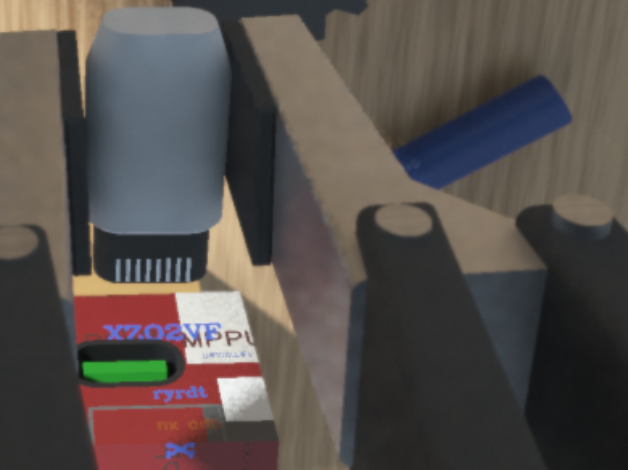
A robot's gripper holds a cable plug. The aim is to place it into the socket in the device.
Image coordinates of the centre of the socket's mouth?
(124,362)

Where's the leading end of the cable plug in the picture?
(149,267)

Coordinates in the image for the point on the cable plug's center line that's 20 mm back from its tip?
(155,134)

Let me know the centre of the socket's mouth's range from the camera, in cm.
16.4 cm

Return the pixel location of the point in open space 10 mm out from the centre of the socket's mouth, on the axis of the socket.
(124,307)

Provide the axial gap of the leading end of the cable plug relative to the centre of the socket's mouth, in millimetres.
21.3

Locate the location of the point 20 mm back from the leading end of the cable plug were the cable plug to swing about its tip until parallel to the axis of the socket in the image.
(150,136)

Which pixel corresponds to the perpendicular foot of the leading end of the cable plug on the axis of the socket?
(124,241)

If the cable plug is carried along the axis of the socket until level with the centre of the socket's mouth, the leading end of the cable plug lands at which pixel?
(148,391)

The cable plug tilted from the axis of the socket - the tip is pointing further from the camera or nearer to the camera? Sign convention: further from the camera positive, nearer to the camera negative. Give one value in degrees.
-2

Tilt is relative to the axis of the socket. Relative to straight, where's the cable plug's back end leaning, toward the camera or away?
It's leaning away from the camera.

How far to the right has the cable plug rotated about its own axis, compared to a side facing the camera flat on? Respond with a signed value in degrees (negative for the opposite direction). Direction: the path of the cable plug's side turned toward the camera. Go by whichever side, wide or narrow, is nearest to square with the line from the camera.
7

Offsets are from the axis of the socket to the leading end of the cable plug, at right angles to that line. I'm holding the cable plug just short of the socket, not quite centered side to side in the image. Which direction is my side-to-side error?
Rightward.

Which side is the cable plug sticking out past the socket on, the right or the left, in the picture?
right

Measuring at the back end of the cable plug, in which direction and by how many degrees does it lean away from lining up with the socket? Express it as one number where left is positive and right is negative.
-2°

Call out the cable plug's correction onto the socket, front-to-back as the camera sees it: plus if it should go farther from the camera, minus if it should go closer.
+5.7 mm

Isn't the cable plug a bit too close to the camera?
Yes
